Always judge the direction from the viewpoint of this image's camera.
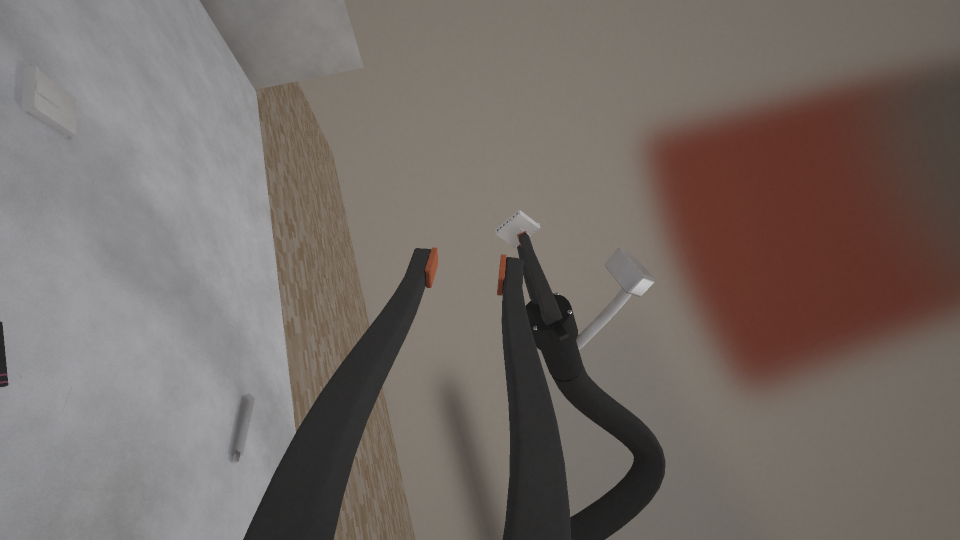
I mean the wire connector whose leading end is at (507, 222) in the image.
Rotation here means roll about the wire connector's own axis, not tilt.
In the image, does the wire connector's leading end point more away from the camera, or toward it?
Toward

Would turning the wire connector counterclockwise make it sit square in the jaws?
Yes
